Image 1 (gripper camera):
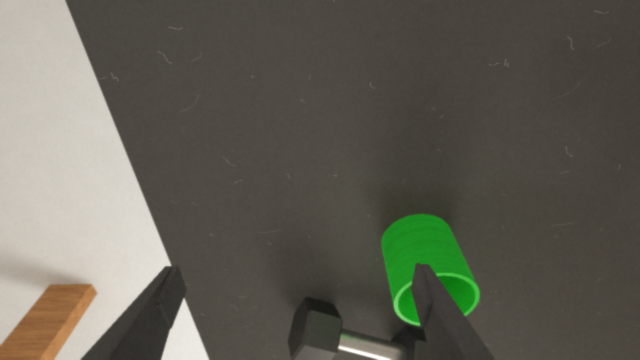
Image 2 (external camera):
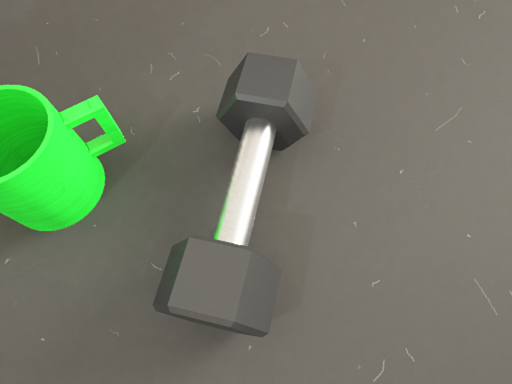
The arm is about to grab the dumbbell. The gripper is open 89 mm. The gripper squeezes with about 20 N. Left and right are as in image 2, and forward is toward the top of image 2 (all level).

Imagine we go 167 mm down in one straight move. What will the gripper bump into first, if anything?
Nothing
